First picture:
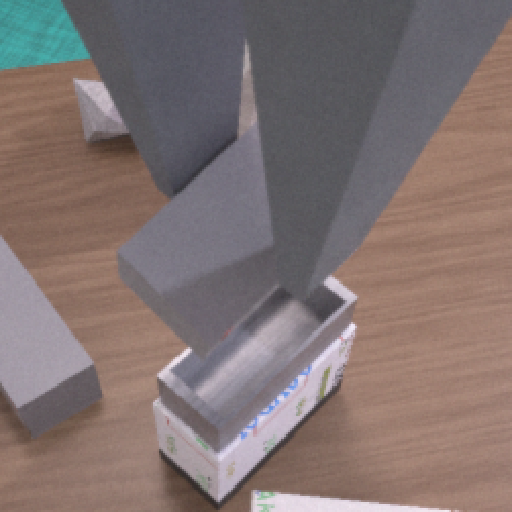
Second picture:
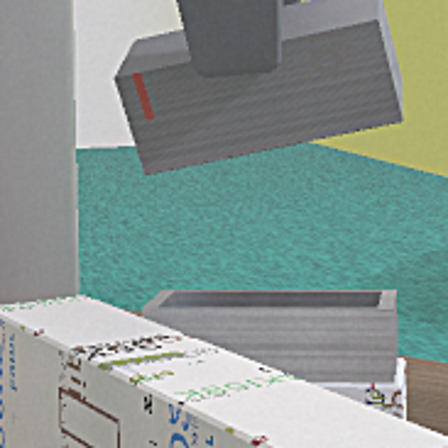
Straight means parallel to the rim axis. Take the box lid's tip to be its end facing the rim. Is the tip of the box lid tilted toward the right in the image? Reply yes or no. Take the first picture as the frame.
no
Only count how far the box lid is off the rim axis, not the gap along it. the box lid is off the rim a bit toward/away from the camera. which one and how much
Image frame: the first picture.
away, 4.4 mm
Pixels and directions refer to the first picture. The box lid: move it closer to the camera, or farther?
Closer
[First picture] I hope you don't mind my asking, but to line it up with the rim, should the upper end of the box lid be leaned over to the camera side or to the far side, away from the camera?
Far side
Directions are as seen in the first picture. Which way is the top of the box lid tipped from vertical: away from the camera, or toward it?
toward
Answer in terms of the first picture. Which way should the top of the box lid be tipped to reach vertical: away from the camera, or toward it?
away
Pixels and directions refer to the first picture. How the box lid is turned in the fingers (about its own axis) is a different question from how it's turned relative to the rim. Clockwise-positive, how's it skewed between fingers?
+2°
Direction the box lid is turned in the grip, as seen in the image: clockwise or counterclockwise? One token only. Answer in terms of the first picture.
clockwise
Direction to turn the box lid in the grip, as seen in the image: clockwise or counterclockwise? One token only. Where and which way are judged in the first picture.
counterclockwise
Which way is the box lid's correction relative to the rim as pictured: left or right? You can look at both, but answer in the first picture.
Right
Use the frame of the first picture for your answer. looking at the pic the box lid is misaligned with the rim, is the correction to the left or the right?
to the right
